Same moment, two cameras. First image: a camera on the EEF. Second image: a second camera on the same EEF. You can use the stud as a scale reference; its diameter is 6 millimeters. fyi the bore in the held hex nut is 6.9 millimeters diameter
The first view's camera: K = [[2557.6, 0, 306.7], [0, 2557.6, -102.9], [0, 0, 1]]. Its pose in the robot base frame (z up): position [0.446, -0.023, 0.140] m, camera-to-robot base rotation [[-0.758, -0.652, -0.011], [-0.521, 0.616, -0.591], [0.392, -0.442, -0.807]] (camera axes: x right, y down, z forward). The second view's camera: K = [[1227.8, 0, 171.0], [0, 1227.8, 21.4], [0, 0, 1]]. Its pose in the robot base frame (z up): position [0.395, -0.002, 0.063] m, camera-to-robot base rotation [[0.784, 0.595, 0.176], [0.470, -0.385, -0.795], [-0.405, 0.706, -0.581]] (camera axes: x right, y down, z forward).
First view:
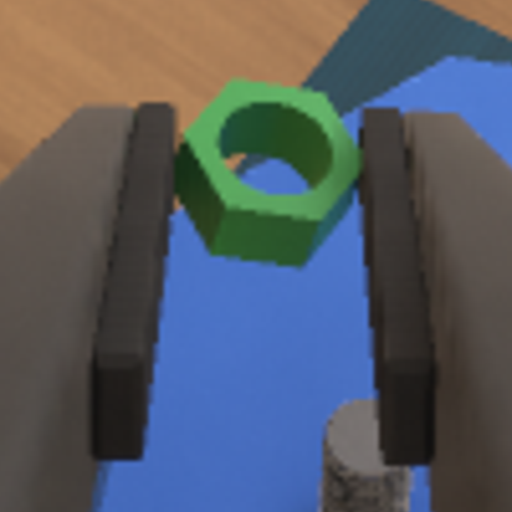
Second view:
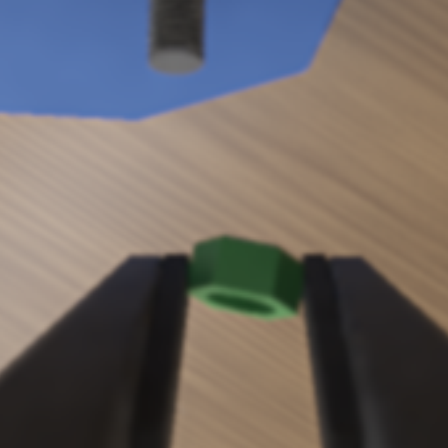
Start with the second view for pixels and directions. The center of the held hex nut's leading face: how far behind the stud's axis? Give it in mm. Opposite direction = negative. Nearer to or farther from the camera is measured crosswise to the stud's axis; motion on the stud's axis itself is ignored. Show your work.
The second view: leading end at (250, 252), stud at (175, 64)
The first view: leading end at (258, 199), stud at (369, 435)
Let g be the gap along the axis, d the offset away from the second view's camera, and s the offset to the right in the second view
s ≈ 7.5 mm
In the second view it looks 18.0 mm out along the axis: 0.91 g + 0.41 d - 0.01 s = 18.0
In the first view it looks 13.3 mm out along the axis: 0.52 g + 0.85 d - 0.04 s = 13.3
Solving: g = 17.5 mm, d = 5.3 mm
So: 5.3
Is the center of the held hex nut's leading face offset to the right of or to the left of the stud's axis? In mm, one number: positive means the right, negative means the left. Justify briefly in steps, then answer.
Leading end at (250, 252), stud at (175, 64)
Gap along the axis ≈ 17.5 mm
Pushed straight on, it lands at (249, 86)
Its miss has a component of 73.8 px to the right
Scale that way ≈ 9.87 px/mm
Offset = 73.8 / 9.87 = 7.5 mm
So: 7.5
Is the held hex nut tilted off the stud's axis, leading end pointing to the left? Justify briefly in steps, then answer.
Leading end at (250, 252)
10 mm back along its center line: (230, 355)
If it were straight, that would be at (251, 357)
The difference has a component of 20.7 px to the left
At about 10.73 px/mm, that's 20.7 / 10.73 = 1.9 mm
Its rear end leans asin(1.9 / 10) = 11° that way, so its leading end points to the right
So: No
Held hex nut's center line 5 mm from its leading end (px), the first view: (275, 149)
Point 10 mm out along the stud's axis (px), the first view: (376, 348)
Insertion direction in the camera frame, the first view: [-0.02, 0.68, 0.73]
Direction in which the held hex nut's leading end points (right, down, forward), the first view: [-0.22, 0.68, 0.70]
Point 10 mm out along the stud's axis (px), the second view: (173, 159)
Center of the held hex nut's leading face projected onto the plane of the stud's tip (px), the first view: (256, 359)
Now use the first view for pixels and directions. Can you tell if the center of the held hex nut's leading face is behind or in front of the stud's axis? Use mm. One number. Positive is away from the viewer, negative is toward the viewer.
5.3
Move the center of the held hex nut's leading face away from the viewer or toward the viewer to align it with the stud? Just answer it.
Toward
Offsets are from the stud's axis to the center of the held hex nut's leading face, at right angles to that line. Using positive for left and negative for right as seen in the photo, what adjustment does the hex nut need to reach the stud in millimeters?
-7.5 mm
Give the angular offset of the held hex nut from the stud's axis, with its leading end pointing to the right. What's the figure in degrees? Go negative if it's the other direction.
-11
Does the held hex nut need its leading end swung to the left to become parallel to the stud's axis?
No
